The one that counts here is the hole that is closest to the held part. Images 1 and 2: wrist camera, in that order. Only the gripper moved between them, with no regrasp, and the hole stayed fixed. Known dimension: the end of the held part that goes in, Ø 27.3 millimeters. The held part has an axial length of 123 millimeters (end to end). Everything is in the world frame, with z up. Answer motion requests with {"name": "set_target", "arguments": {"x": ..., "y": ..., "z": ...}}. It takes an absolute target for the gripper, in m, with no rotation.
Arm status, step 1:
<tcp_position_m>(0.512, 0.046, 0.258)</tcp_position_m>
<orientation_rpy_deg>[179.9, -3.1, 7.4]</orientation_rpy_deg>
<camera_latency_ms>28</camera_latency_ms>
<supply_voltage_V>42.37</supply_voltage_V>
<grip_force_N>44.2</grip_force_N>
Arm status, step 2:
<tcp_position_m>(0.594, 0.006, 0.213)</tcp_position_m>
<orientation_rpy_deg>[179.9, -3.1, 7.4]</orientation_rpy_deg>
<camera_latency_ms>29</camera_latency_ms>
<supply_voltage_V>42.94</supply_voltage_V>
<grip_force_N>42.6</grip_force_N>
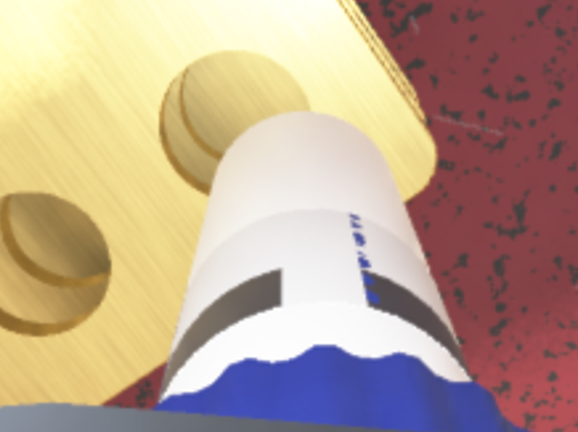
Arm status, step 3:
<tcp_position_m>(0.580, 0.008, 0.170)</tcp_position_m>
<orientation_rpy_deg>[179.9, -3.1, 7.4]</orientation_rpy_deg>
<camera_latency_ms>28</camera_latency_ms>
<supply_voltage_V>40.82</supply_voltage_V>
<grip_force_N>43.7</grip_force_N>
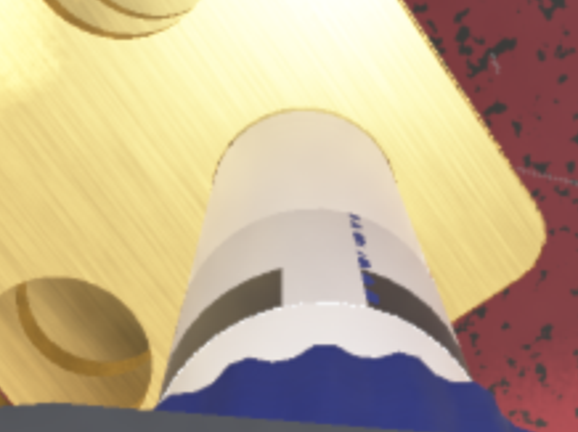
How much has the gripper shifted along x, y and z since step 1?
(0.068, -0.038, -0.088)
